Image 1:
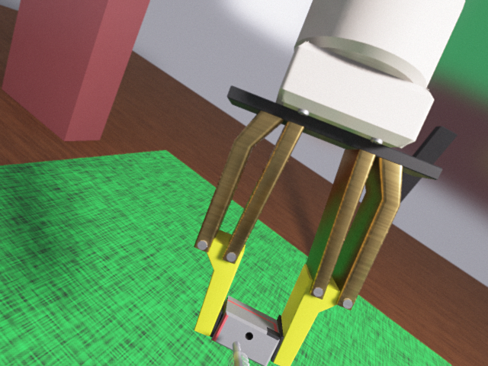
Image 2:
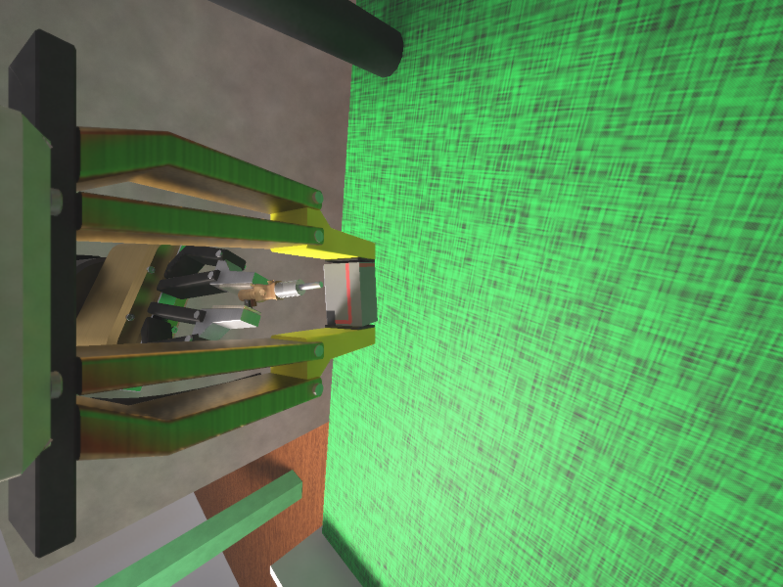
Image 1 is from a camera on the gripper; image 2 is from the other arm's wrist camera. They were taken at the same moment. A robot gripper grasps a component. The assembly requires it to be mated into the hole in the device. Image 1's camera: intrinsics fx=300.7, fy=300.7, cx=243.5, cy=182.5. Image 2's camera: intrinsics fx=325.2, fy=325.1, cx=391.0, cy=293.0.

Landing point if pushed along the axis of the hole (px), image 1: (236, 336)
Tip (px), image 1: (235, 344)
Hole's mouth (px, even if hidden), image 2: (330, 295)
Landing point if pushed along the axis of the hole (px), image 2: (333, 284)
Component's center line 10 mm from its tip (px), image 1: (237, 357)

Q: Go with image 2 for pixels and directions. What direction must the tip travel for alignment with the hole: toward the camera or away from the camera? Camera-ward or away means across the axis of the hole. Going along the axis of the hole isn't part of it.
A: Toward

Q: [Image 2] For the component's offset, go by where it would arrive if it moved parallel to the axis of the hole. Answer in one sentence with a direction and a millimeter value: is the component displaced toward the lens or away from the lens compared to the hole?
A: It is displaced 3 mm away from the lens.
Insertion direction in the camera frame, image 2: [0.91, -0.01, -0.41]
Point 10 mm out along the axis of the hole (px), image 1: (249, 347)
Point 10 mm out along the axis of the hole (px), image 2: (314, 295)
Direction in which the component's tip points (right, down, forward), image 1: [-0.10, -0.01, 1.00]
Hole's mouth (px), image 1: (249, 336)

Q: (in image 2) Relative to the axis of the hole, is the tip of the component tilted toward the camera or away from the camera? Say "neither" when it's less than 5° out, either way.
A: neither

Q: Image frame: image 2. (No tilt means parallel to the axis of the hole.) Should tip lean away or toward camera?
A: toward

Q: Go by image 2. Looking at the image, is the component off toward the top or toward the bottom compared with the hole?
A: It's off toward the top of the image.
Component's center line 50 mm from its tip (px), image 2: (250, 294)
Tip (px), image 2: (321, 284)

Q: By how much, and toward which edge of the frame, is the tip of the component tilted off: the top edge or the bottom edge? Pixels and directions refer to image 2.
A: 6° toward the top edge

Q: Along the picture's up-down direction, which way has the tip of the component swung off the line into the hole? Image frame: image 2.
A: Upward
